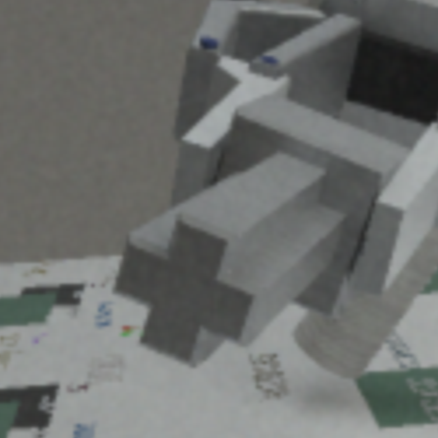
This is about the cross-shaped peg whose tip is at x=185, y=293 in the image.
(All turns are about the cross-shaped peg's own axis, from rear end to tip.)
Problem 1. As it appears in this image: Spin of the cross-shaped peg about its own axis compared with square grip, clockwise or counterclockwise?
Clockwise

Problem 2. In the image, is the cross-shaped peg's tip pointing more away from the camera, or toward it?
Toward

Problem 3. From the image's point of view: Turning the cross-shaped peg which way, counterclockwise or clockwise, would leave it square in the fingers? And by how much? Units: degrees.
4.6° counterclockwise
